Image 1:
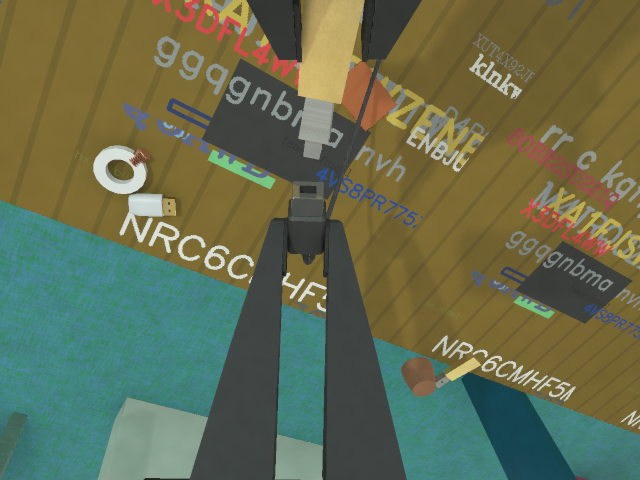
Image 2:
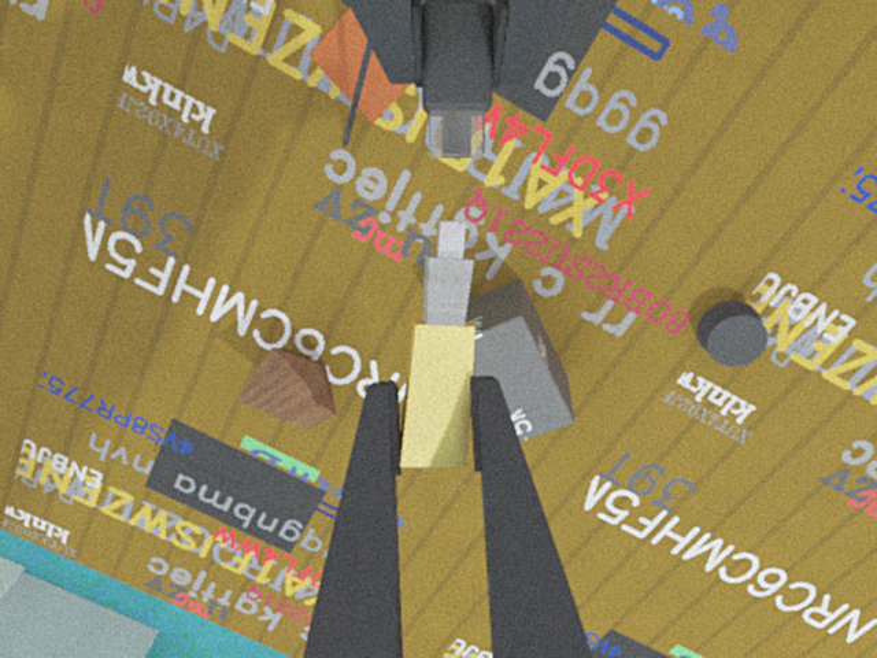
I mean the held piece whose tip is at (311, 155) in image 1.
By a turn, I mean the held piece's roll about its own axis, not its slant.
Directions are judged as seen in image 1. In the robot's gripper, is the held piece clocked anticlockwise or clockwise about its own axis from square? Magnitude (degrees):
clockwise, 9°

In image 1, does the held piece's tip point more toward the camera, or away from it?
away

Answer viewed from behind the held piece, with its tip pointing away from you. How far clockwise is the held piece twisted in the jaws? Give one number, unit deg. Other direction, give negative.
9
